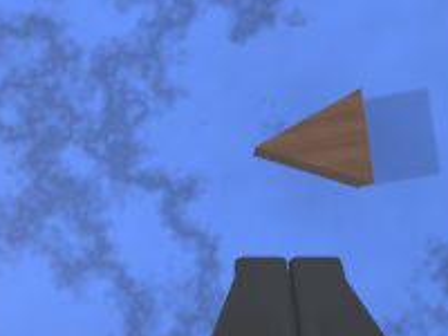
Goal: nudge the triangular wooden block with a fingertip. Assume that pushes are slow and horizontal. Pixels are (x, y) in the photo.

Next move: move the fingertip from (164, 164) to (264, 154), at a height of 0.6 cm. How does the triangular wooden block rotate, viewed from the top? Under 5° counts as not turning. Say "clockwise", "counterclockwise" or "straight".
straight
